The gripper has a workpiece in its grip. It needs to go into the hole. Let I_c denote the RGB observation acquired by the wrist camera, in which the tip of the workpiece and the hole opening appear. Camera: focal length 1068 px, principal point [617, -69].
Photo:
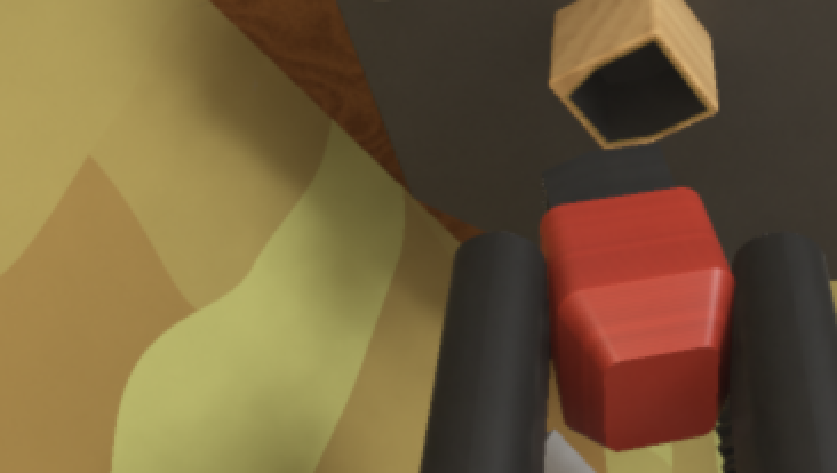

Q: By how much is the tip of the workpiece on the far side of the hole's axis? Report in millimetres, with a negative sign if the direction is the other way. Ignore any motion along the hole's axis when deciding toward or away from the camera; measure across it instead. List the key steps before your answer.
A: Tip at [601, 193], hole at [634, 98]
Gap along the axis ≈ 14.1 mm
Pushed straight in, it lands at [602, 115]
Its miss has a component of 16.7 px away from the camera
Scale that way ≈ 5.6 px/mm
Offset = 16.7 / 5.6 = 3.0 mm
Final answer: +3.0

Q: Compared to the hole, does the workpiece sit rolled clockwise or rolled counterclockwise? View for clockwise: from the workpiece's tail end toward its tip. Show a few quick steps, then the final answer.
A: Across its tip, its midline runs from [543, 202] to [657, 185]
Matched to the hole, that would run from [553, 224] to [648, 162]
So it's rolled about 32° clockwise
Final answer: Clockwise

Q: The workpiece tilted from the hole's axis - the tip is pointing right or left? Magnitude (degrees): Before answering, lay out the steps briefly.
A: Tip at [601, 193]
30 mm back along its center line: [658, 388]
If it were straight, that would be at [597, 418]
The difference has a component of 61.2 px right
At about 10.07 px/mm, that's 61.2 / 10.07 = 6.1 mm
Its tail end leans asin(6.1 / 30) = 12° that way, so its tip points left
Final answer: 12° left

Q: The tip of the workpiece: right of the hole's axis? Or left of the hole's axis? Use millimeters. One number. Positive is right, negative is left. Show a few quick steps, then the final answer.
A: Tip at [601, 193], hole at [634, 98]
Gap along the axis ≈ 14.1 mm
Pushed straight in, it lands at [602, 115]
Its miss has a component of 32.2 px left
Scale that way ≈ 7.47 px/mm
Offset = 32.2 / 7.47 = 4.3 mm
Final answer: -4.3

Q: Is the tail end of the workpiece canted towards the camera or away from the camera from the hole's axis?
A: Towards

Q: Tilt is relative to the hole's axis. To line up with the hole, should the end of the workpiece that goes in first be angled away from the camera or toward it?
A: toward

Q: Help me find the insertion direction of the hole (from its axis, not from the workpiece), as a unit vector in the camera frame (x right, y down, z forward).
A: [0.00, -0.54, 0.84]

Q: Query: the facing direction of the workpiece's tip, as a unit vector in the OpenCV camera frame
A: [-0.20, -0.43, 0.88]

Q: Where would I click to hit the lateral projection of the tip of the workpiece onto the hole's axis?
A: [636, 176]
